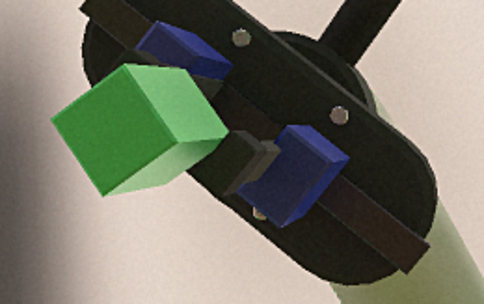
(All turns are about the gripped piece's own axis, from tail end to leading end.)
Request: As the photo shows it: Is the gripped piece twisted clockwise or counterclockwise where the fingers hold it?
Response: Clockwise
